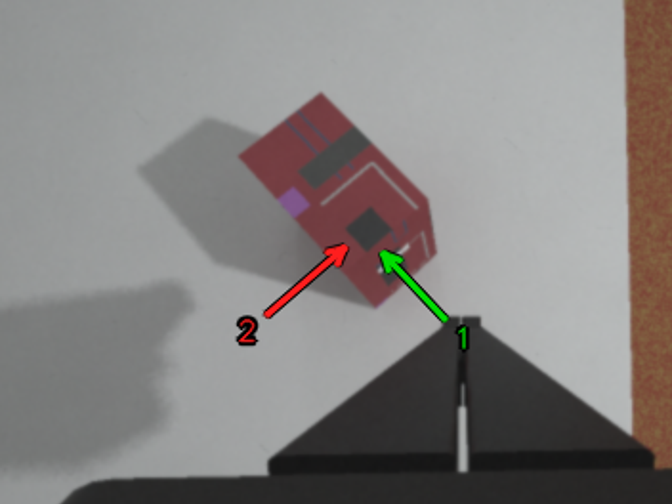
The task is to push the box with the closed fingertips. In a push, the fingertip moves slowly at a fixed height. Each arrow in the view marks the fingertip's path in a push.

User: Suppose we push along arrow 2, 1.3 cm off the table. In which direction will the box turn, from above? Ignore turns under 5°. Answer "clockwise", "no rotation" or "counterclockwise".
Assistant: no rotation
